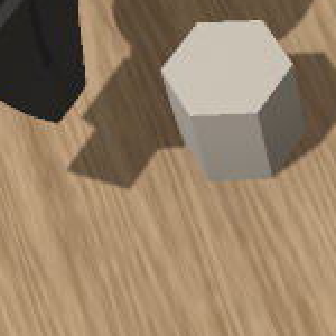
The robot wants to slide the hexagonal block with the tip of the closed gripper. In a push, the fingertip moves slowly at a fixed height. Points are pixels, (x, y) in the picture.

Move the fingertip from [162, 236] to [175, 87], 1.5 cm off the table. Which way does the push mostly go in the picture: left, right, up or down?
up

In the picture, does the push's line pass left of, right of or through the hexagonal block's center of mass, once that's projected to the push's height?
Left of it

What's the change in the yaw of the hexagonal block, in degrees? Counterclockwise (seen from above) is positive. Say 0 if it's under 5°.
-25
